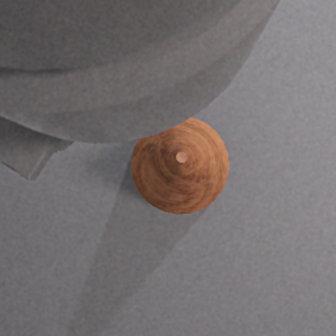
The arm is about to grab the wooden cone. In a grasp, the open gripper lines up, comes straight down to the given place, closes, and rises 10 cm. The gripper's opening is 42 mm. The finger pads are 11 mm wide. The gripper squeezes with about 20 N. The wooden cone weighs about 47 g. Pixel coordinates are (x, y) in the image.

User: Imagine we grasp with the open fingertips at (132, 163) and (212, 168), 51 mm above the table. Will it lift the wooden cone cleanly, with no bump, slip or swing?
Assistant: Yes
